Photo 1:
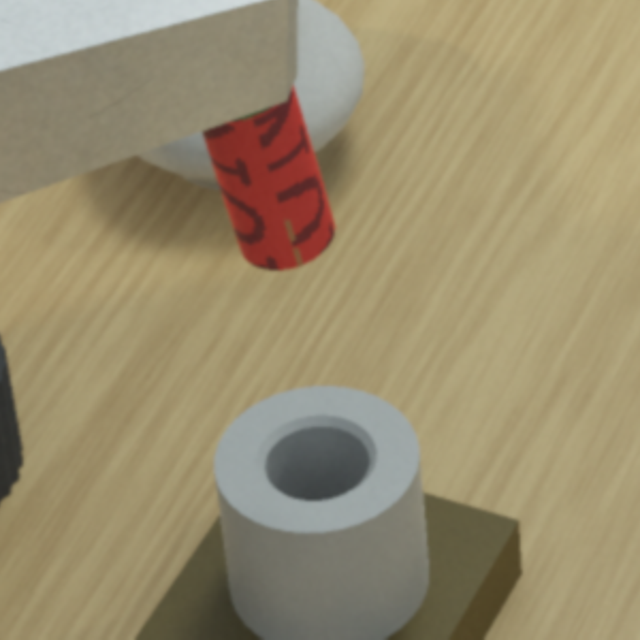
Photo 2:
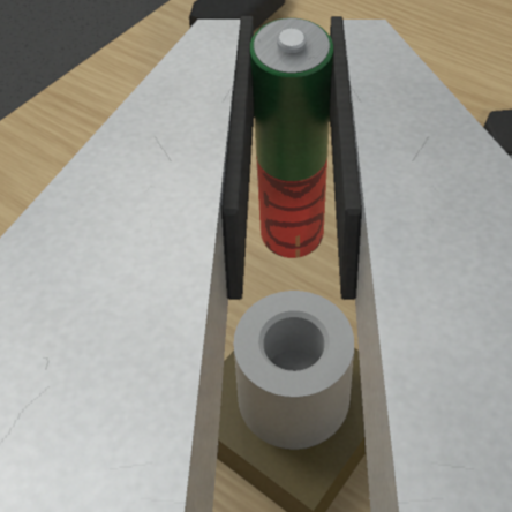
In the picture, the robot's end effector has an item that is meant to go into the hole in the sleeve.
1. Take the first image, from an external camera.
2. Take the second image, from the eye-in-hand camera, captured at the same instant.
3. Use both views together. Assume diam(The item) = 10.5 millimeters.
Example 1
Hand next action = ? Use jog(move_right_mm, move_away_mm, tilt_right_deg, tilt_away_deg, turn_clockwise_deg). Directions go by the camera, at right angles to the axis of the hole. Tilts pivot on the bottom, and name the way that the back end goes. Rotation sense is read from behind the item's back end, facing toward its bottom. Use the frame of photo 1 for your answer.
jog(0.6, -0.3, 8, 1, 0)
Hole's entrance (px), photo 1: (316, 457)
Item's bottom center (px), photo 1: (288, 238)
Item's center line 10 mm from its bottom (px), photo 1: (266, 170)
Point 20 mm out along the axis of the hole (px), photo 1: (302, 326)
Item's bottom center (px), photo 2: (292, 231)
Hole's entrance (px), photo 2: (293, 340)
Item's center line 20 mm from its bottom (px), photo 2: (291, 159)
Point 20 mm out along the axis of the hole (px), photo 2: (294, 275)
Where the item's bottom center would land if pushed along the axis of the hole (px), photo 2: (292, 343)
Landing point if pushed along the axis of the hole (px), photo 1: (311, 456)
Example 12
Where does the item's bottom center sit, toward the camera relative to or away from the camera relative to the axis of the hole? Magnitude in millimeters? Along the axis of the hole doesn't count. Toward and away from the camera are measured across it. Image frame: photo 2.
0.5 mm toward
